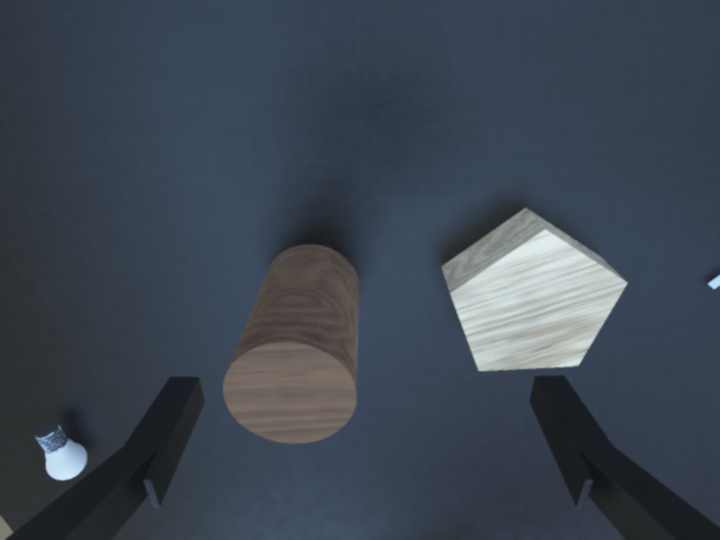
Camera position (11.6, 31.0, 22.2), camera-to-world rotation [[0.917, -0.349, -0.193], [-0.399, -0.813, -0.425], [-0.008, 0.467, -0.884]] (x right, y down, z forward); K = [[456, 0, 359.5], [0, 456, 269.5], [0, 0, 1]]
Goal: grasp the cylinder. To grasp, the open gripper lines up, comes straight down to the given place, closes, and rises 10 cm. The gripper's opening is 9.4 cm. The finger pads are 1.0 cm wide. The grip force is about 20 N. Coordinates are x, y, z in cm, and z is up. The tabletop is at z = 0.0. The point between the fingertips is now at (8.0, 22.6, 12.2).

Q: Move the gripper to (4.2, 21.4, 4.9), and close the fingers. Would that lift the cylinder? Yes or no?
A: Yes

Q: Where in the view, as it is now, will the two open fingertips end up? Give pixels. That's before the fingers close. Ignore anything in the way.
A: (195, 320) and (401, 319)

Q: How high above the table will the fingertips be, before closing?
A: 4.9 cm
